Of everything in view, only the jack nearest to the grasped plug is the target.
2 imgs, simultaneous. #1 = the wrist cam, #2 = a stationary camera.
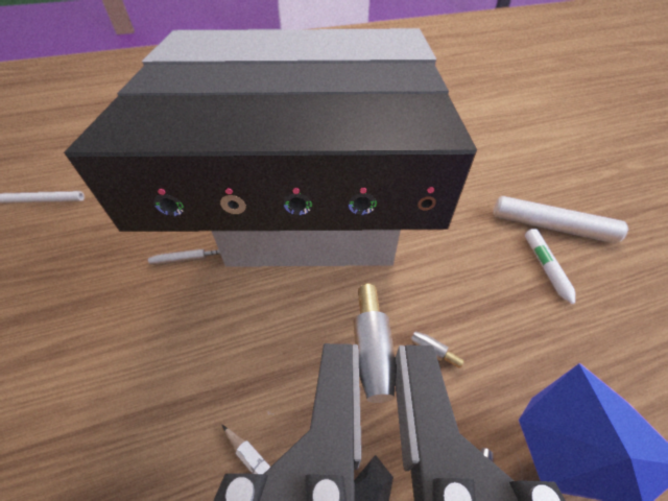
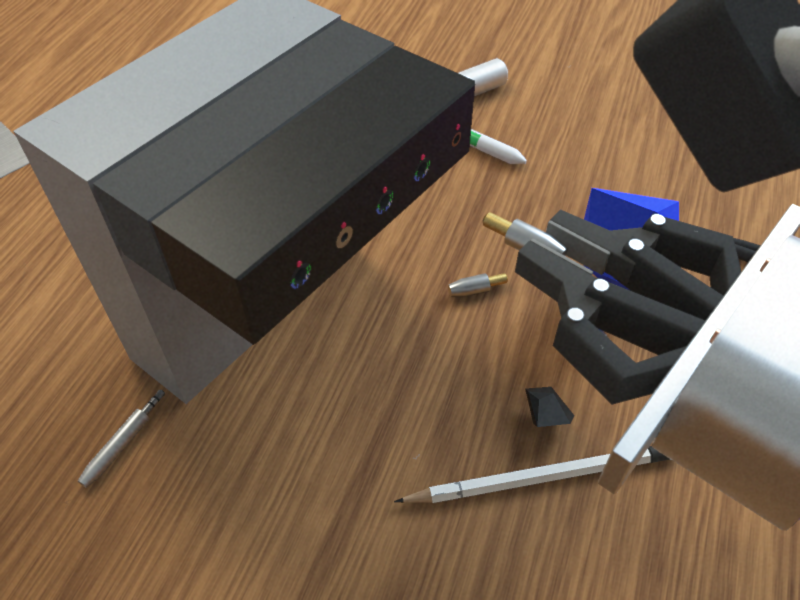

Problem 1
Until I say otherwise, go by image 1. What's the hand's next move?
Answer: Move the grasped plug 0.9 mm right and 7.5 mm toward the camera. Then push it straight in.
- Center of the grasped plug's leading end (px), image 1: (366, 287)
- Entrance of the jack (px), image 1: (362, 204)
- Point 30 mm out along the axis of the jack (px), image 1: (368, 275)
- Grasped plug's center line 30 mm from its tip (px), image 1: (379, 392)
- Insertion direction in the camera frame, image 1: [0.00, -0.75, 0.66]
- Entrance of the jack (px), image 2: (422, 169)
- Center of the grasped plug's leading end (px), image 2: (485, 218)
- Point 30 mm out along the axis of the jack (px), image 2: (490, 204)
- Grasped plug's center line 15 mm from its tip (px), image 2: (521, 236)
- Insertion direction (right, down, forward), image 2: [-0.78, -0.48, 0.40]
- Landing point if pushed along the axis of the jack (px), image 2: (421, 184)
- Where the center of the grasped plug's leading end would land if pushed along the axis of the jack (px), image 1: (361, 220)
